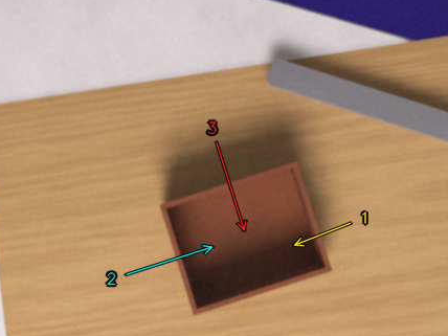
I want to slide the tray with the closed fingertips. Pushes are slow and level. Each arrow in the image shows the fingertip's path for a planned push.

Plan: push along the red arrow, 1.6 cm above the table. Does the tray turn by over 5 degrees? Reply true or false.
false
